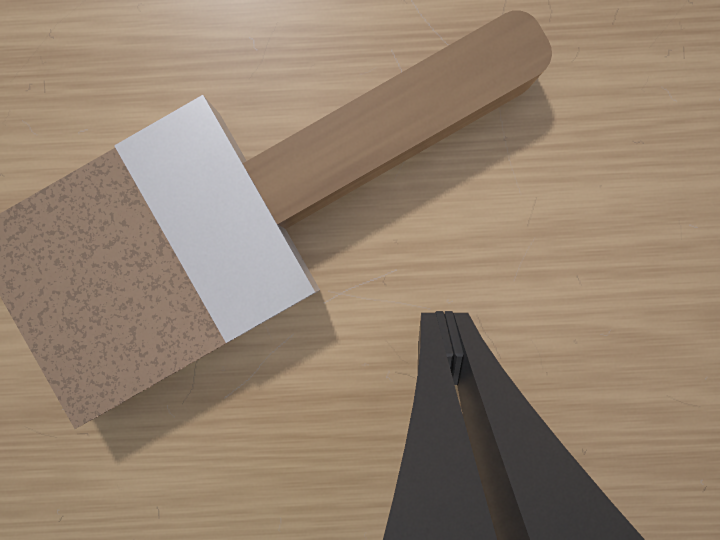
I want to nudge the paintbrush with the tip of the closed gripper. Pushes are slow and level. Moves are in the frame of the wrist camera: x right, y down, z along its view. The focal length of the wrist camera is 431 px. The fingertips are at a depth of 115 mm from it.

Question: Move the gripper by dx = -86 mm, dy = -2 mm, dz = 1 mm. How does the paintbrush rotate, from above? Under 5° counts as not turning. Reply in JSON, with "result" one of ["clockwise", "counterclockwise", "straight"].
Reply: {"result": "clockwise"}

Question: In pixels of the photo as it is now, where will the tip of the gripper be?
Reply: (119, 318)
